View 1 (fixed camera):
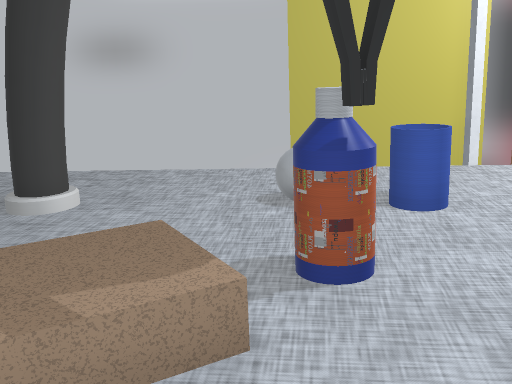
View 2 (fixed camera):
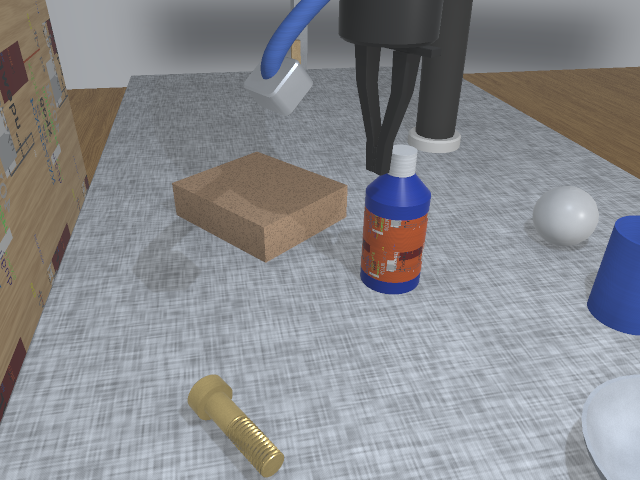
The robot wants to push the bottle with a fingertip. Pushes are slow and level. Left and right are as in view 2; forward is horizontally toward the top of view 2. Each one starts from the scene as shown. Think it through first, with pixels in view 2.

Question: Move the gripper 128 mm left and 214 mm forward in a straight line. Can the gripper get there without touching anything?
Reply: Path of the gripper's tip: [377, 170] to [260, 100]
Height above the table: 134 mm to 134 mm
Nothing is in the way.
Answer: Yes.

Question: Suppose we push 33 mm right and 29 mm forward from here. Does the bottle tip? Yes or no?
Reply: Center of mass: [394, 229]
Path: [377, 170] to [408, 159]
The push is 134 mm up, and the edge of the base is 32 mm past the center of mass.
Tipping takes table friction over about 0.2, and most tables have more.
Answer: Yes
